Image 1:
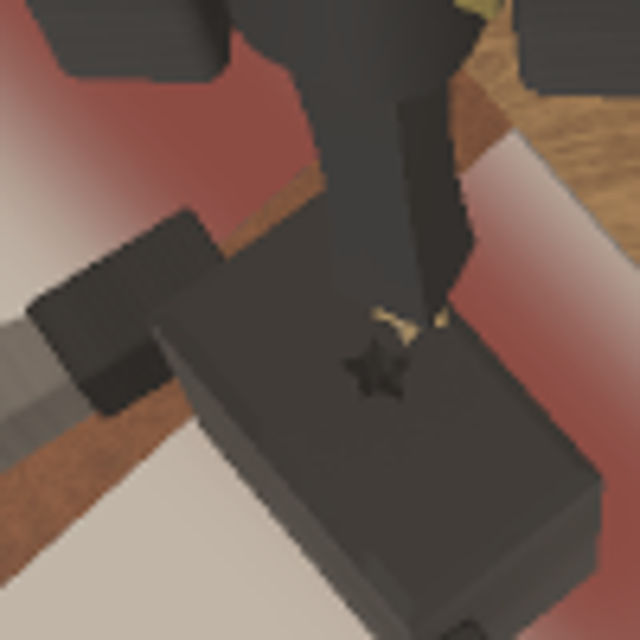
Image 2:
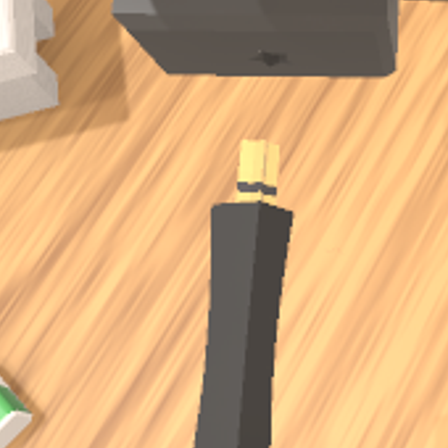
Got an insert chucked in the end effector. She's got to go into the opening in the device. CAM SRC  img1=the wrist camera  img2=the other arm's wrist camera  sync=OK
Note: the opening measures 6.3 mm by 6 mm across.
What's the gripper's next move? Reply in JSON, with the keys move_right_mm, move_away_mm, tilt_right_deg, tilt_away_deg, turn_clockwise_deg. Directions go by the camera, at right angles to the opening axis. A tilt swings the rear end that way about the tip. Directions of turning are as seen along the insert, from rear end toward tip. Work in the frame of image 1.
{"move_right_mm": -3.5, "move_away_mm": 0.0, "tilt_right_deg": 0, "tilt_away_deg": 0, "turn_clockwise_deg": 25}
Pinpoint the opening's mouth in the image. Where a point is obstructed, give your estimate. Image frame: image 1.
(378, 371)
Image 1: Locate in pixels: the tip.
(411, 311)
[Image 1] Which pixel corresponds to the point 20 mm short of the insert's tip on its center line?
(394, 203)
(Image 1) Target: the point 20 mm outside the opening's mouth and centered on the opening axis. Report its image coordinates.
(356, 275)
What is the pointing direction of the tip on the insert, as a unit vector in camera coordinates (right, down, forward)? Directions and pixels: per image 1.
[-0.07, 0.34, 0.94]
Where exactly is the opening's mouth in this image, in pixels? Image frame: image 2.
(272, 59)
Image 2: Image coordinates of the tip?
(259, 144)
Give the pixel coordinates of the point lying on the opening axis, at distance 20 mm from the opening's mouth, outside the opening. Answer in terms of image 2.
(261, 202)
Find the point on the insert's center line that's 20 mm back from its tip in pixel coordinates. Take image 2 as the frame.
(246, 291)
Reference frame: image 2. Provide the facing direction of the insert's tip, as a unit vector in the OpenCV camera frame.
[0.04, -0.96, 0.28]
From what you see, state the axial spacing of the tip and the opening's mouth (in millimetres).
11.3
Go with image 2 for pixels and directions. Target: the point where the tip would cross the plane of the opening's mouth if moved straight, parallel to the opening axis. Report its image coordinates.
(265, 66)
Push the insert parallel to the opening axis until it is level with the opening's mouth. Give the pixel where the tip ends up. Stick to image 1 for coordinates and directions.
(420, 362)
